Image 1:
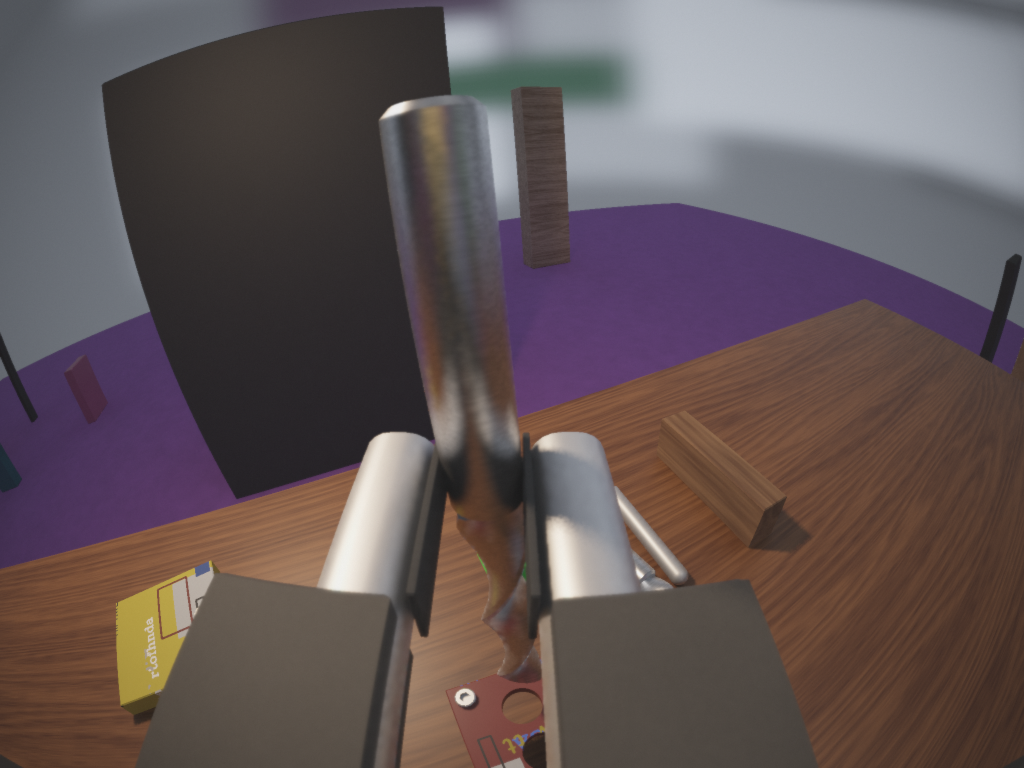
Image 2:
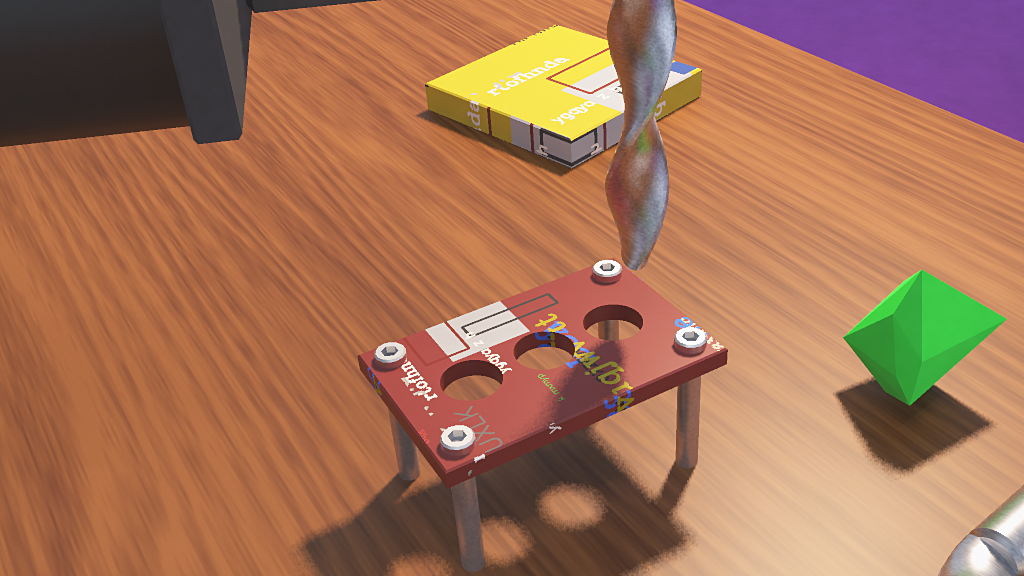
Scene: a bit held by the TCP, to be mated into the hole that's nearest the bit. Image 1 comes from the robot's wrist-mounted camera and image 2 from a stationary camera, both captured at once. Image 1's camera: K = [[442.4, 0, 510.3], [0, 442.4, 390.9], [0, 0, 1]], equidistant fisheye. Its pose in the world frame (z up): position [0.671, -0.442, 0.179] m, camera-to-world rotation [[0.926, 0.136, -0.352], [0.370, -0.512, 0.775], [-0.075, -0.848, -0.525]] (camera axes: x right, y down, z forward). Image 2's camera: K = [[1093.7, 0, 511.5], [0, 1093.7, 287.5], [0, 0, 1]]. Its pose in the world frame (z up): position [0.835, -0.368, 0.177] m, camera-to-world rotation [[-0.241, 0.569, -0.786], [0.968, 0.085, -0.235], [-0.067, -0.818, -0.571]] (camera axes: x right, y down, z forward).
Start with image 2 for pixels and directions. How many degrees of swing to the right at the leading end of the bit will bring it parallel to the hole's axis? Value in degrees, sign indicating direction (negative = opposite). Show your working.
Leading end at (634, 253)
50 mm back along its center line: (642, 21)
If it were straight, that would be at (634, 23)
The difference has a component of 8.1 px to the right
At about 5.53 px/mm, that's 8.1 / 5.53 = 1.5 mm
Its upper end leans asin(1.5 / 50) = 2° that way, so its leading end points to the left
Answer: 2
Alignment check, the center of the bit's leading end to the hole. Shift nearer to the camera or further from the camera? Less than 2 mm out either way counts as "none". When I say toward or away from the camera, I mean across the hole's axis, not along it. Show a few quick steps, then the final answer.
Image 2: leading end at (634, 253), hole at (613, 322)
Image 1: leading end at (520, 674), hole at (521, 705)
Let g be the gap along the axis, d the offset away from image 2's camera, and s the offset to the right in image 2
s ≈ 4.8 mm
In image 2 it looks 14.1 mm out along the axis: 0.8 g + 0.6 d - 0.01 s = 14.1
In image 1 it looks 1.4 mm across the axis (right is positive): -0.93 d + 0.36 s = 1.4
Solving: g = 17.4 mm, d = 0.4 mm
Answer: none
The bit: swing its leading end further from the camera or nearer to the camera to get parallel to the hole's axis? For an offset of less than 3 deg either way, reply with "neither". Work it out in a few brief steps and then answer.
If it were straight, the bit would be seen about 57° from end-on
It's seen about 58° from end-on
Its upper end leans 58 - 57 = 1° further from the camera, so its leading end points nearer to the camera
Answer: neither
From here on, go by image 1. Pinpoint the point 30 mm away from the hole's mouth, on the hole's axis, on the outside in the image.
(515, 673)
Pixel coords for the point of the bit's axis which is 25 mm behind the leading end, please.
(513, 636)
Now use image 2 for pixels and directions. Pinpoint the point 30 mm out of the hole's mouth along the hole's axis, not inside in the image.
(610, 202)
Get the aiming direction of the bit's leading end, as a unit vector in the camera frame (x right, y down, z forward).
[0.04, 0.83, 0.56]
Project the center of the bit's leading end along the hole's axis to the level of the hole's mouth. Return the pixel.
(635, 320)
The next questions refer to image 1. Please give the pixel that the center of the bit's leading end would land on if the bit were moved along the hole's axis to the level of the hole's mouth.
(523, 692)
